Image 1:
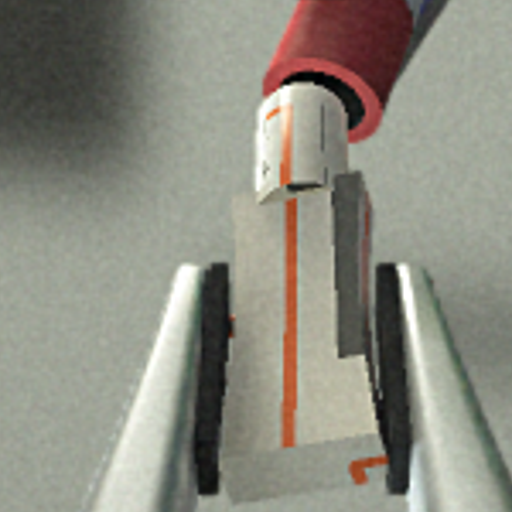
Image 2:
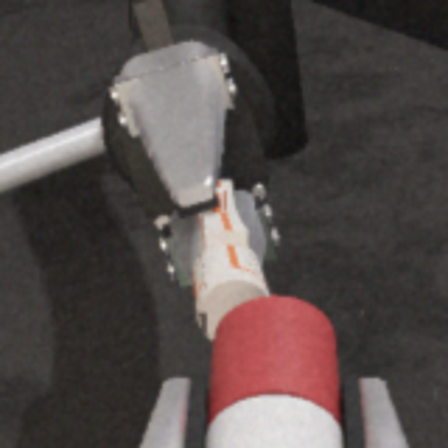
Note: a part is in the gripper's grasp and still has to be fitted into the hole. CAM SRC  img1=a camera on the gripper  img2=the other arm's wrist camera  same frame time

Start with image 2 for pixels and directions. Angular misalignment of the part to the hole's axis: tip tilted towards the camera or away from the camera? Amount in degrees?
Towards, 20°

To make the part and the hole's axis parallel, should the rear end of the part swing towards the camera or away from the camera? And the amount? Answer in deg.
Towards, 20°

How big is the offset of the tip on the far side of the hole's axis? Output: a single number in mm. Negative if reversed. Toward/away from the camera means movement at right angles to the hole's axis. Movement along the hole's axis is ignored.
+2
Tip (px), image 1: (302, 116)
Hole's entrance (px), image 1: (321, 102)
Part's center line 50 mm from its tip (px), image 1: (303, 364)
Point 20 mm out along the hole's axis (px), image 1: (284, 194)
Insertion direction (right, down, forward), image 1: [0.30, -0.67, 0.68]
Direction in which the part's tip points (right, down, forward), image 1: [0.00, -0.54, 0.84]
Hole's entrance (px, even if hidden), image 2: (274, 343)
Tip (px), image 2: (235, 313)
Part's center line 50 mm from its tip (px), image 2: (218, 236)
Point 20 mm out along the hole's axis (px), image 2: (274, 270)
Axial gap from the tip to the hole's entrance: 10 mm
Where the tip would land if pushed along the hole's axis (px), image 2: (233, 351)
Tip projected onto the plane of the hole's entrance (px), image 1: (320, 72)

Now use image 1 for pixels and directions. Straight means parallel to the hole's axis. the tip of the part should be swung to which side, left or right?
right
